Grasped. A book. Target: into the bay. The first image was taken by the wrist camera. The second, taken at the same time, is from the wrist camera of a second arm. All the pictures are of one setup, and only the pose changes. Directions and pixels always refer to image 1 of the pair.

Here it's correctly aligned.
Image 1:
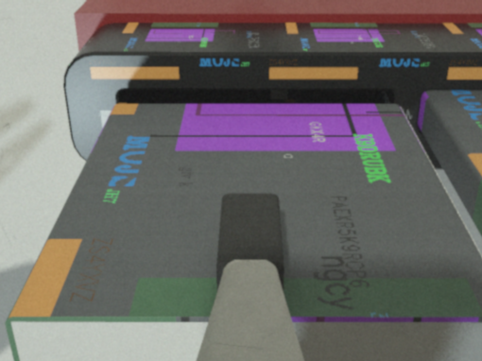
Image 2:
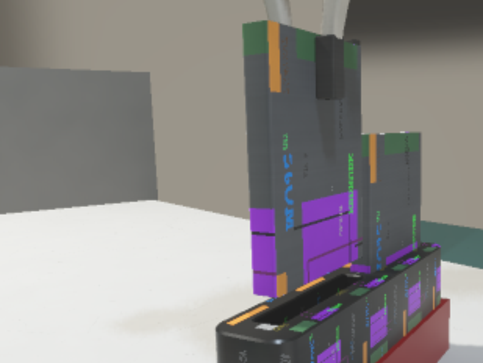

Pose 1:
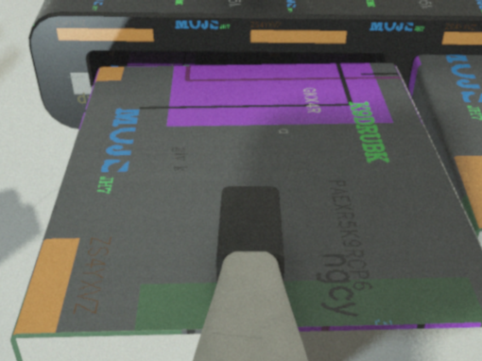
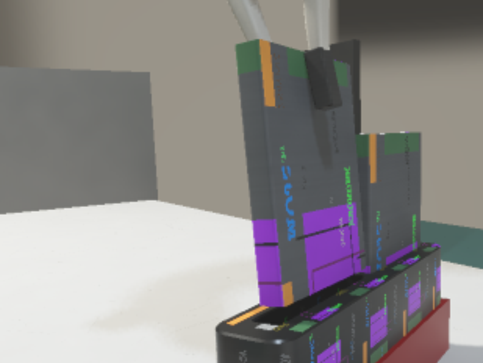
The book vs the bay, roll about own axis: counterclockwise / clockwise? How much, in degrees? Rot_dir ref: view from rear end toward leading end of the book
Counterclockwise, 0.6°
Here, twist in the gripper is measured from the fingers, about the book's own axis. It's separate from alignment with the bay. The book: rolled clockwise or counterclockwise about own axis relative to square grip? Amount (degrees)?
Counterclockwise, 0.3°

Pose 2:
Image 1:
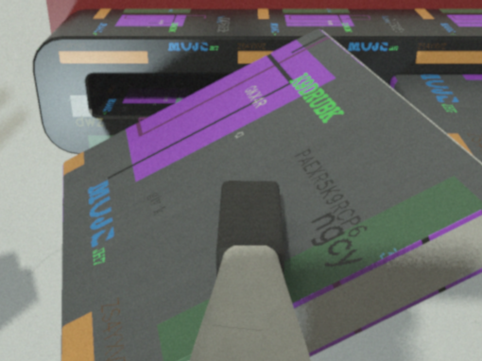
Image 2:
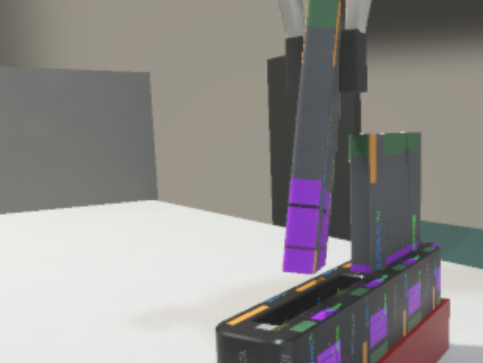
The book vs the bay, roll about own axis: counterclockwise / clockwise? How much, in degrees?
Counterclockwise, 24.2°
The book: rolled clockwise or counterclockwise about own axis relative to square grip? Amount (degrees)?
Counterclockwise, 24.3°

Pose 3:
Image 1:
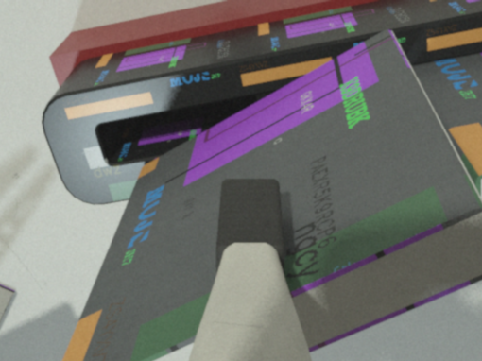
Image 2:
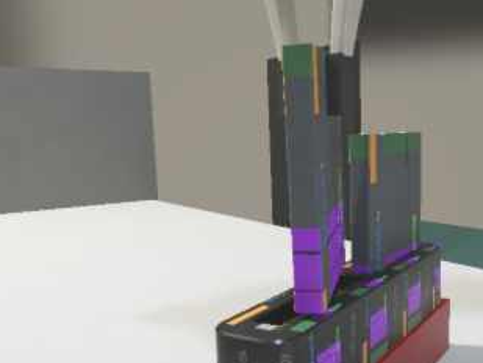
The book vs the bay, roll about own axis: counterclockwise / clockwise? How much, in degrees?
Counterclockwise, 19.7°
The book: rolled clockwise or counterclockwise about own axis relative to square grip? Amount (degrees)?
Counterclockwise, 30.6°
